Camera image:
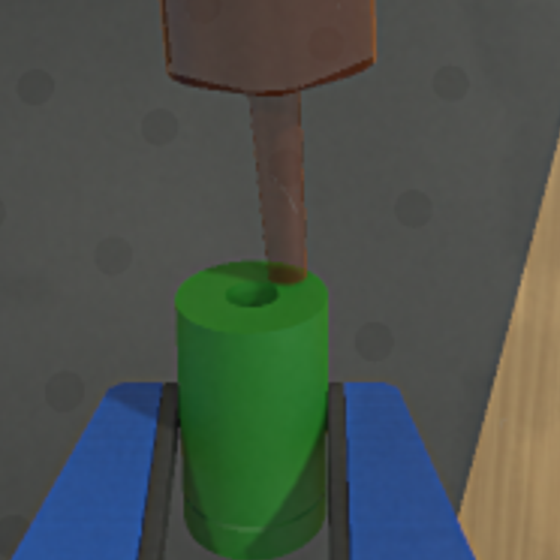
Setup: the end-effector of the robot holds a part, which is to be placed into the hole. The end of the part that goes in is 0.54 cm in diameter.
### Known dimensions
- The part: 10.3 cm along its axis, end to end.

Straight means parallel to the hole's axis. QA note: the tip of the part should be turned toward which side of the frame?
Left

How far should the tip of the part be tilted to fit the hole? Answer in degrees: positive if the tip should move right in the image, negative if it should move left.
-3°

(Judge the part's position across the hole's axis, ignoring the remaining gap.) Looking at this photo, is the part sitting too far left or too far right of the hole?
It's sitting too far right.

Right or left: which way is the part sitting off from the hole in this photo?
right

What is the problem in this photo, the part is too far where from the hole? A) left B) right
B

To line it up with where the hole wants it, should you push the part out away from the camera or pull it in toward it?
Pull in

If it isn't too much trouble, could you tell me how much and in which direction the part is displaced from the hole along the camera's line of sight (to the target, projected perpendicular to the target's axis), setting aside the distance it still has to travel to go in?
3.6 mm away from the camera
